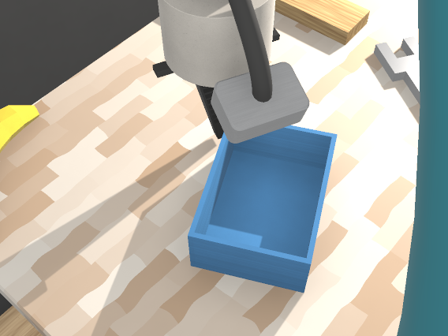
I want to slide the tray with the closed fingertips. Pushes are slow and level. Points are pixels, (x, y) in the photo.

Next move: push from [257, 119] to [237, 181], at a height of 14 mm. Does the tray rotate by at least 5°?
Yes

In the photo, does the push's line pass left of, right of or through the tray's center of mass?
Left of it

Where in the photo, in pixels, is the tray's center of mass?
[265, 202]
